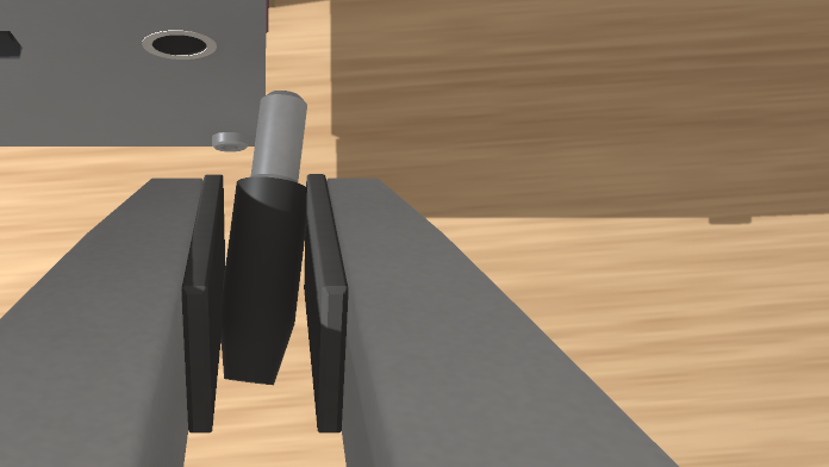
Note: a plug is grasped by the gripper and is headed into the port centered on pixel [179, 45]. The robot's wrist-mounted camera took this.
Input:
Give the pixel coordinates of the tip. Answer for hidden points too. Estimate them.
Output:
x=284, y=96

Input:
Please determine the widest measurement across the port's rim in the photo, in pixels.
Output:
55

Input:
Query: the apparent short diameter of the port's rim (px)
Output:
21

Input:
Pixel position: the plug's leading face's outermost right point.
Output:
x=301, y=98

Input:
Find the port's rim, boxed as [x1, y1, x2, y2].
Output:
[152, 34, 206, 55]

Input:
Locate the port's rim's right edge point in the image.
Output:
x=206, y=45

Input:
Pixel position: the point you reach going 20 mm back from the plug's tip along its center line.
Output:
x=263, y=264

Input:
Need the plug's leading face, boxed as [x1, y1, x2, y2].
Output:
[268, 90, 301, 102]

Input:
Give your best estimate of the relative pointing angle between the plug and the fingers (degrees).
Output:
56

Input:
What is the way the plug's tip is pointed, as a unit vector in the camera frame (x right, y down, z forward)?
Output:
[0.12, -0.98, 0.15]

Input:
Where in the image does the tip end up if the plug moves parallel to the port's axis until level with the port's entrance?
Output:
x=284, y=63

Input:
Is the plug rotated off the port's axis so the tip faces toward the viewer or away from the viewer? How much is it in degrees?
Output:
2 degrees away

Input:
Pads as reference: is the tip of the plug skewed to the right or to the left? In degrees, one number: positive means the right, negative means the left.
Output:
7

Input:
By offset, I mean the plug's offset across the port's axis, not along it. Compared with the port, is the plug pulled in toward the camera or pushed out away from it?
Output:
Pushed out

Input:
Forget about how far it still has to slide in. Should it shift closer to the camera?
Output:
Yes

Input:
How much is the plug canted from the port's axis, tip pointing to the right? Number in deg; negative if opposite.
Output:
7

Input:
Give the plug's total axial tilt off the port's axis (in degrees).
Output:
8
